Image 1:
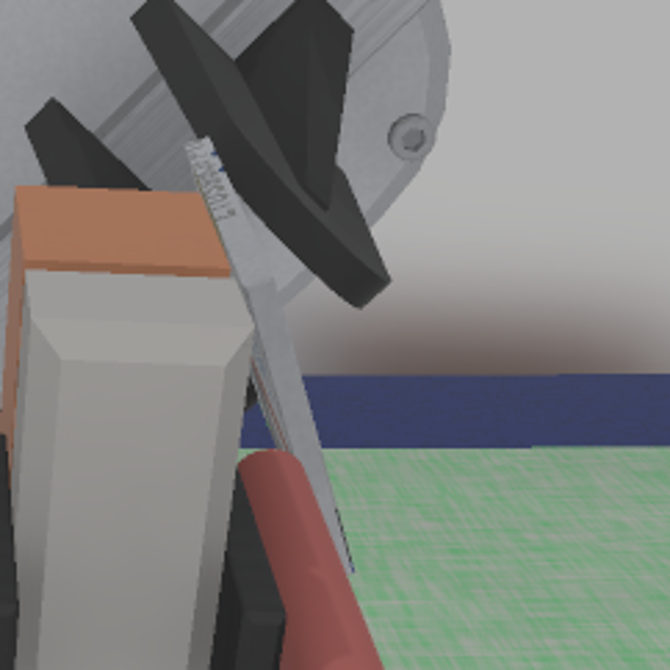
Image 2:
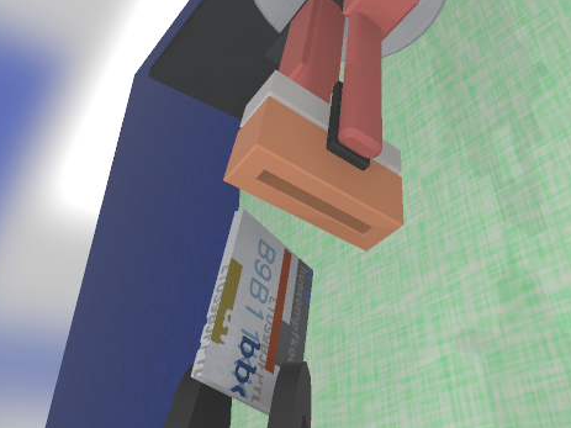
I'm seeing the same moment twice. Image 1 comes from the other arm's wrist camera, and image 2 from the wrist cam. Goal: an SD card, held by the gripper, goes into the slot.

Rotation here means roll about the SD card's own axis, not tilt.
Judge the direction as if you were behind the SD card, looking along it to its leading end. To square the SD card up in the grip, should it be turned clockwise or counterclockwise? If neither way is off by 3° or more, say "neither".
Clockwise
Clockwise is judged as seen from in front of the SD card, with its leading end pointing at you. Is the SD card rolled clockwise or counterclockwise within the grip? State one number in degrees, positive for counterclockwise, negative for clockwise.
-28
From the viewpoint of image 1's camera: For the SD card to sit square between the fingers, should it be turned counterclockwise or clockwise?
Counterclockwise
